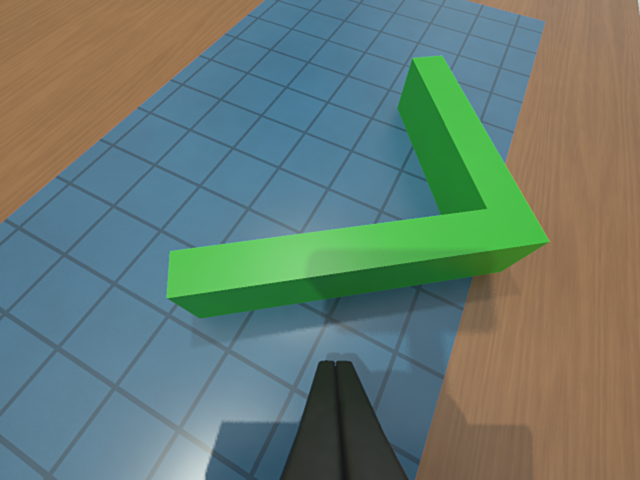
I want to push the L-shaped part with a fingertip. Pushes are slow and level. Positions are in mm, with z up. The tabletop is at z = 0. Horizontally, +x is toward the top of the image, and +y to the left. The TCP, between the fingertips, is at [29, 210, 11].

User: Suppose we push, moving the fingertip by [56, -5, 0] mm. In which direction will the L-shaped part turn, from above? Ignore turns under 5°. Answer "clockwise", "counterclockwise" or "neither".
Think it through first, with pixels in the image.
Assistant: The push goes from [335, 365] to [343, 238].
In the image, it goes mostly up.
The center of mass is at [400, 207]. Projected to the push's height, it's at [397, 213].
The push's line passes left of the center of mass.
Pushing up, left of the center of mass, turns it clockwise.
Answer: clockwise
